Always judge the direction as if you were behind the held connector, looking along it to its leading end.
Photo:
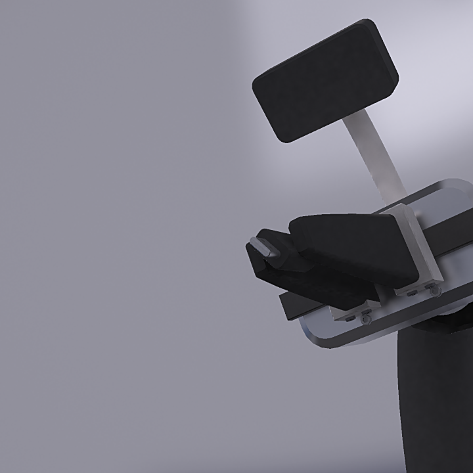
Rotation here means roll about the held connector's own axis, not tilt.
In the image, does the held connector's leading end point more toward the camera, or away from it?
Toward

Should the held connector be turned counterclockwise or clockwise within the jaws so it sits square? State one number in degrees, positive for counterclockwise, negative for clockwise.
29
